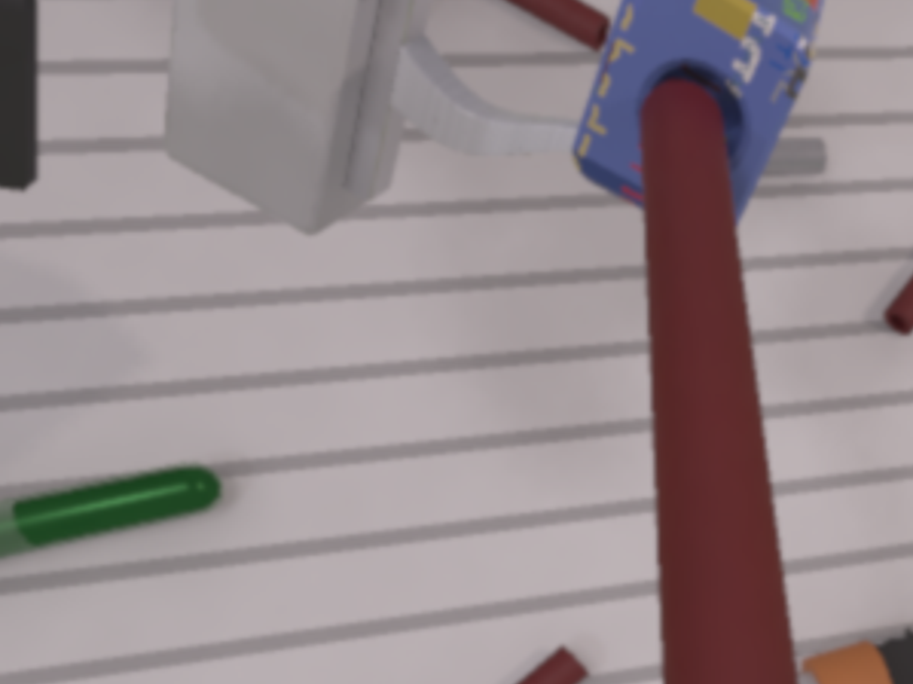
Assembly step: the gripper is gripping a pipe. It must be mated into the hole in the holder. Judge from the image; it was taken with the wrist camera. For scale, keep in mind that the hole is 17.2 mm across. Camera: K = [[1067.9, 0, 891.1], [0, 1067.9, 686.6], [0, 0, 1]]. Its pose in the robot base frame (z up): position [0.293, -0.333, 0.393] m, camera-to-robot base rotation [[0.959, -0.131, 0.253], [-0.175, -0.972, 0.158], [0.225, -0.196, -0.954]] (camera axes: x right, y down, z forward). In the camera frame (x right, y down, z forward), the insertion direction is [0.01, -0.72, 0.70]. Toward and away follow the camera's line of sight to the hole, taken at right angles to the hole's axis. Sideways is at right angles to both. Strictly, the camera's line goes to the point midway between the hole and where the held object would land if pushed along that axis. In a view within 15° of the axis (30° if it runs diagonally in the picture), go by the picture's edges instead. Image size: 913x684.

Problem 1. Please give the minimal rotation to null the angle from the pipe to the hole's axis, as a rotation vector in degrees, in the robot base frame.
[-6, -4, -10]

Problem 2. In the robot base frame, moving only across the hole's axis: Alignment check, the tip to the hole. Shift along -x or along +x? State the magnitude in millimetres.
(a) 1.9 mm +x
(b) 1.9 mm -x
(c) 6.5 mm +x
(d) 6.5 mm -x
a

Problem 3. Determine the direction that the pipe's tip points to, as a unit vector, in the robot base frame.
[0.10, 0.89, -0.45]

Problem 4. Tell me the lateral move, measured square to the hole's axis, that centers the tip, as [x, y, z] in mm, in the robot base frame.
[1.9, -0.6, 0.1]

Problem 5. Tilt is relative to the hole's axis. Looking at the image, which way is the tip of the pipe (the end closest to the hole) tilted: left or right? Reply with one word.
left

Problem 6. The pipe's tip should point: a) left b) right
b

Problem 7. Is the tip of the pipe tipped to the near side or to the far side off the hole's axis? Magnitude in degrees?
1° to the near side

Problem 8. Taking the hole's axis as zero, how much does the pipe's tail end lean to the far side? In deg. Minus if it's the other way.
+1

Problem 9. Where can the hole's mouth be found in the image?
(693, 122)

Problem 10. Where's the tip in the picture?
(681, 123)

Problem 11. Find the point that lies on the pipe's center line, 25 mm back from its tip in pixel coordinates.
(688, 198)

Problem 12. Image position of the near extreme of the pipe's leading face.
(697, 85)

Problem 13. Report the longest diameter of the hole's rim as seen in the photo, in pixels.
109

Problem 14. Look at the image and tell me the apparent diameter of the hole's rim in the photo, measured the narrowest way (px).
93

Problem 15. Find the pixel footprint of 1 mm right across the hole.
6.1

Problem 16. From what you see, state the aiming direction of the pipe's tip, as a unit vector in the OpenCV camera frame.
[-0.16, -0.79, 0.59]

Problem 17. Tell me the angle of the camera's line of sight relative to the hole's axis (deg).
21

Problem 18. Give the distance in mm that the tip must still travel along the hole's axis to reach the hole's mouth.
1.7 mm

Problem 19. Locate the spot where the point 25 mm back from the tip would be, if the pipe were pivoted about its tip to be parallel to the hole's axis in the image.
(657, 179)

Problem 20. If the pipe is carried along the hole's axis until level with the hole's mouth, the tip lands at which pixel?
(682, 120)
